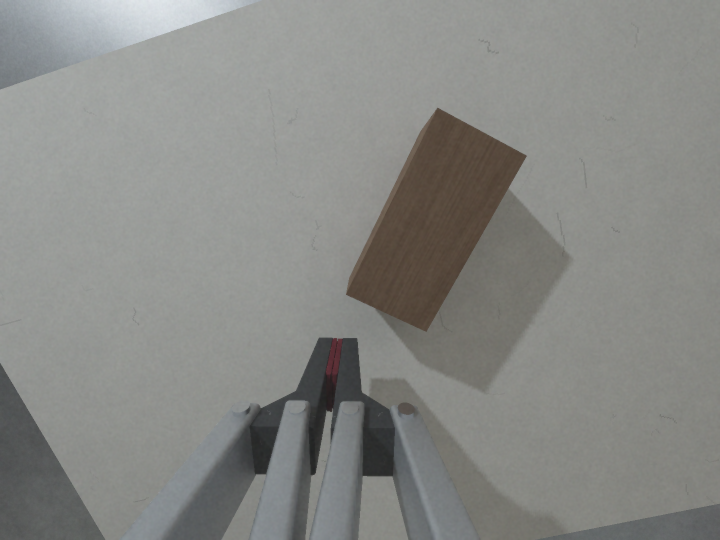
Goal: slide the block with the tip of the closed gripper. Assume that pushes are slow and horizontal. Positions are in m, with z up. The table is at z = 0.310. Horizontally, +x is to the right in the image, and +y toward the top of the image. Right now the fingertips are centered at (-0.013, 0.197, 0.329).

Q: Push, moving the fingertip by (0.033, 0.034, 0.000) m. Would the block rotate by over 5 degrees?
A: Yes.

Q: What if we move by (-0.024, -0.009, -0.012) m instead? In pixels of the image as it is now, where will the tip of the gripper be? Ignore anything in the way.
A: (290, 359)

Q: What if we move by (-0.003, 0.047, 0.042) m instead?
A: (310, 267)
